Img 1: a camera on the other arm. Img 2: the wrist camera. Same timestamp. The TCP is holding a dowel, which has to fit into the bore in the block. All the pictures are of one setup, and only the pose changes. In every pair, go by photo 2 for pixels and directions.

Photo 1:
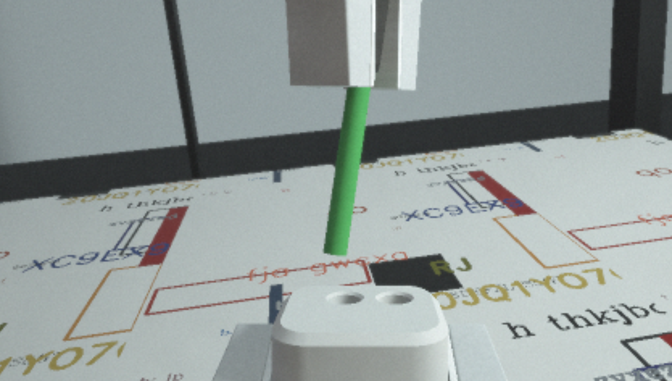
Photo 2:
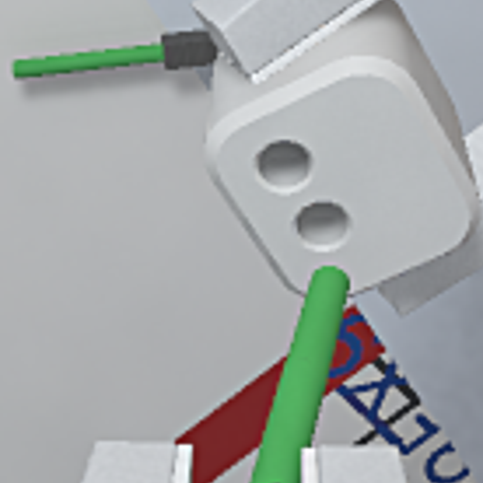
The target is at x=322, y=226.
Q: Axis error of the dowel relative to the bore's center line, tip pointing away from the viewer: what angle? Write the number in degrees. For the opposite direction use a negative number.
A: 4
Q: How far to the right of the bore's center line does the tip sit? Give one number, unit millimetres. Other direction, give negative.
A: 0.6
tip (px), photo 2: x=330, y=282
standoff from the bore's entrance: 8.5 mm

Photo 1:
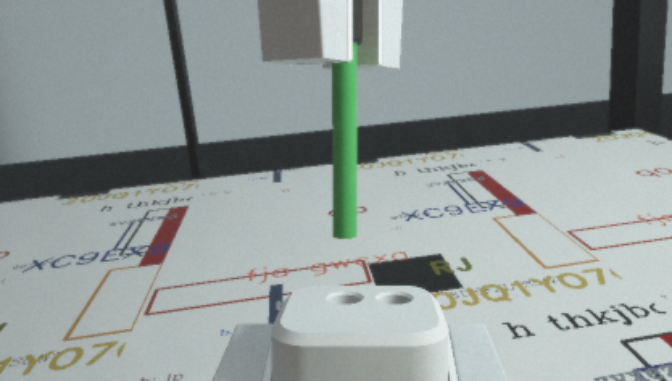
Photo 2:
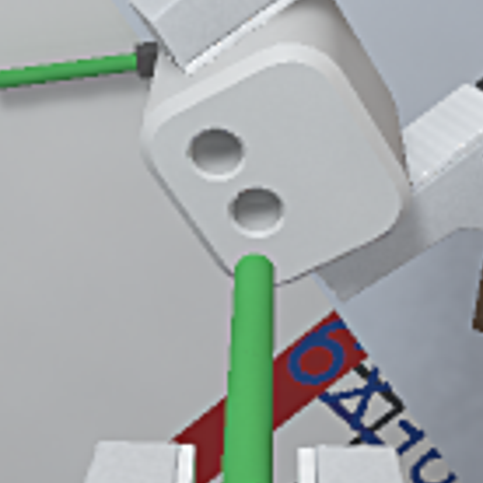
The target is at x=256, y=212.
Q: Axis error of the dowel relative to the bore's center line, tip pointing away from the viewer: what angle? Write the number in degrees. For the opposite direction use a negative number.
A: 0
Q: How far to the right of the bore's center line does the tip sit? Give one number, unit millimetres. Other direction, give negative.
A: 0.0
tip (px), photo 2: x=254, y=270
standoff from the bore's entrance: 12.0 mm

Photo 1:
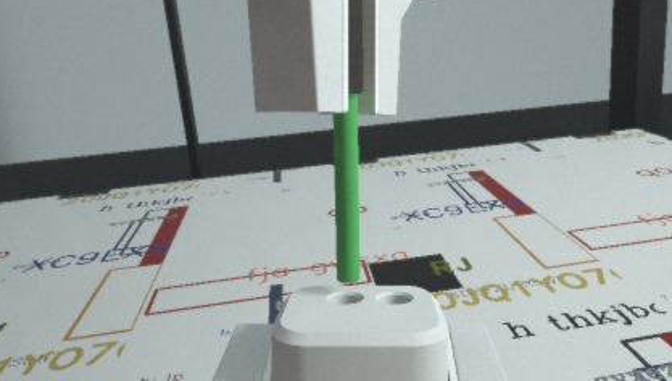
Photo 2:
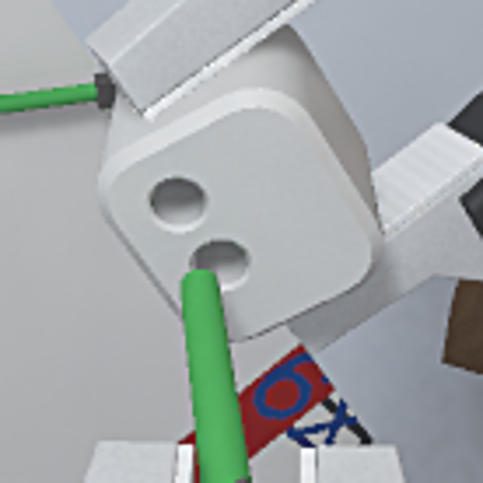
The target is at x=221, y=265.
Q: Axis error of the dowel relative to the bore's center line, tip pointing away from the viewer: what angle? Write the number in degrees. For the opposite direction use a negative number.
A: 3
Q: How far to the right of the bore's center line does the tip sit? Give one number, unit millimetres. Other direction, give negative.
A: -2.4
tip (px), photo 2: x=199, y=285
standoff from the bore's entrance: 3.0 mm

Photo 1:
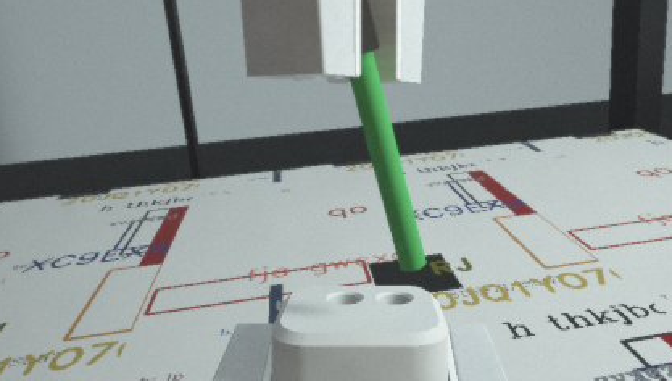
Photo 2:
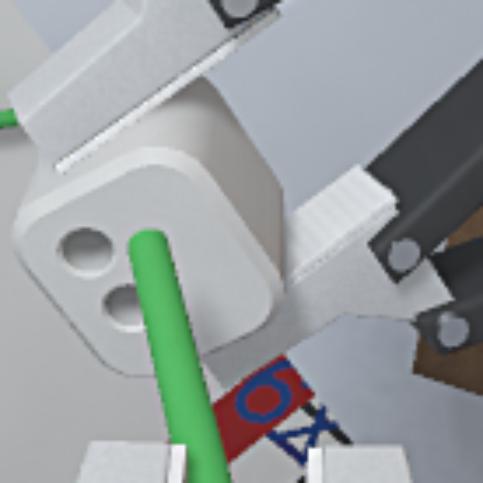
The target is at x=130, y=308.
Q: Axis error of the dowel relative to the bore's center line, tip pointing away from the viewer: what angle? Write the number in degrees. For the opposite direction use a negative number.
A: -5
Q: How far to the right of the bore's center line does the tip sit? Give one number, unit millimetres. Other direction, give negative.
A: 0.6
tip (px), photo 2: x=147, y=244
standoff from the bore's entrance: 9.8 mm

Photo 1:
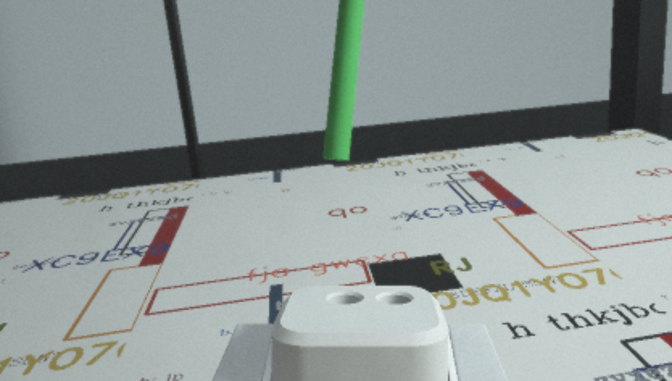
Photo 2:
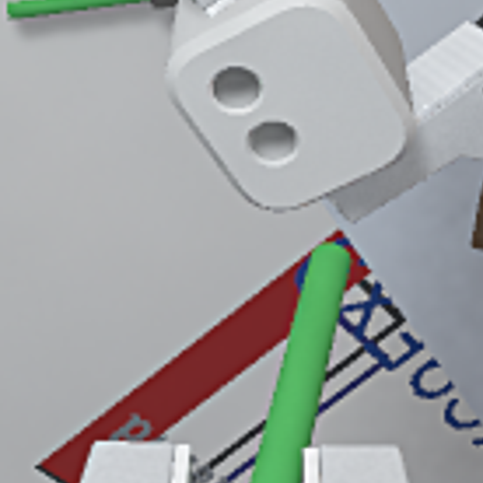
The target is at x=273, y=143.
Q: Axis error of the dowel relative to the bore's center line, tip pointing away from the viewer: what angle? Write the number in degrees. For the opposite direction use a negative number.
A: 0
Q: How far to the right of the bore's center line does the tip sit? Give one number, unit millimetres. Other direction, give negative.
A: 6.9
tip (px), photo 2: x=331, y=259
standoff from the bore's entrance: 27.3 mm
